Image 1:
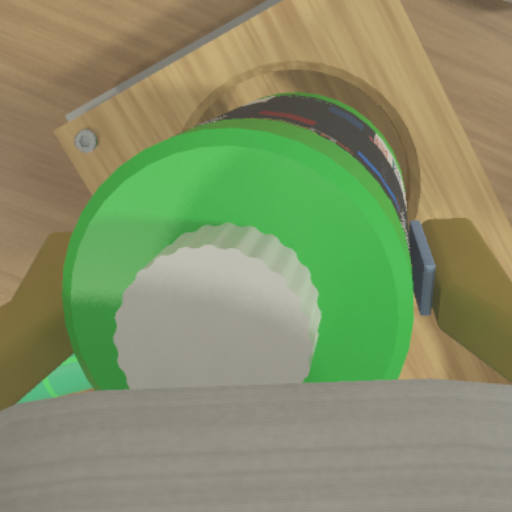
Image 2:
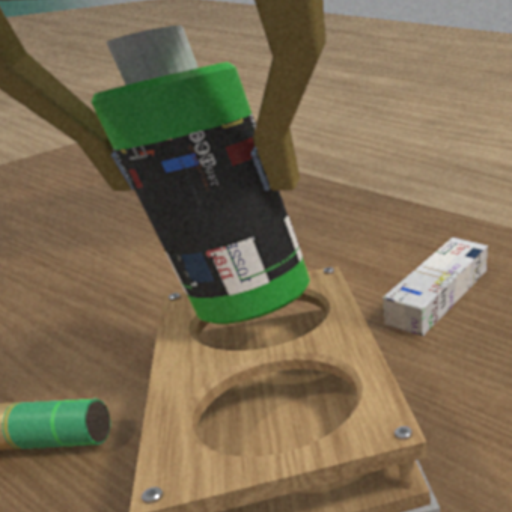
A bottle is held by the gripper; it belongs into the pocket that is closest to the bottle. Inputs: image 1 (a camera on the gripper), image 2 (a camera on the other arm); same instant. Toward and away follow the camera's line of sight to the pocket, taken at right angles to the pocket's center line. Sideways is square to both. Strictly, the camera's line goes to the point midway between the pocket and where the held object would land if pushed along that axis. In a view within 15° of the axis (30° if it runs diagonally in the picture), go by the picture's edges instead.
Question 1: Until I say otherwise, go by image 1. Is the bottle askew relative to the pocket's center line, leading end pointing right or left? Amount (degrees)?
Right, 9 degrees
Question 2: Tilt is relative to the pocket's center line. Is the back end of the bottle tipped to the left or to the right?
left
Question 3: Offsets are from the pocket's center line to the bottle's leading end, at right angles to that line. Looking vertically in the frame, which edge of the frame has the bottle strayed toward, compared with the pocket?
The bottom edge
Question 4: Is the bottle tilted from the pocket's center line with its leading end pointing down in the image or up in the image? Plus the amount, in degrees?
0 degrees
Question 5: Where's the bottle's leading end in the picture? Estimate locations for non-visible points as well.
[296, 200]
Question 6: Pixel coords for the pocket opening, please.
[294, 189]
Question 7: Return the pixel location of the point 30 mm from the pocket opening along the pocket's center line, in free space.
[302, 216]
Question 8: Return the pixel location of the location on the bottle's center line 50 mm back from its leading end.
[263, 255]
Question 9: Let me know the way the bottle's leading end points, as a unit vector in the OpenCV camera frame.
[0.14, -0.22, 0.96]
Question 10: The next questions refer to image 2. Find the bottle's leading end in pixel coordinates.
[255, 298]
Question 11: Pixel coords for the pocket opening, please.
[261, 314]
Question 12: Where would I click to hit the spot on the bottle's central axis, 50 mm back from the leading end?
[202, 172]
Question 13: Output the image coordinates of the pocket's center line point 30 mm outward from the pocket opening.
[243, 245]
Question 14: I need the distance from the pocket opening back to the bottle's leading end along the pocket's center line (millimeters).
7.9 mm
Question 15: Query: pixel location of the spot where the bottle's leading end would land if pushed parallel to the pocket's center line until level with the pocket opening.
[260, 316]
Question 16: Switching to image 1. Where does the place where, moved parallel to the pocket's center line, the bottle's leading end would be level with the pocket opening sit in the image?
[294, 193]
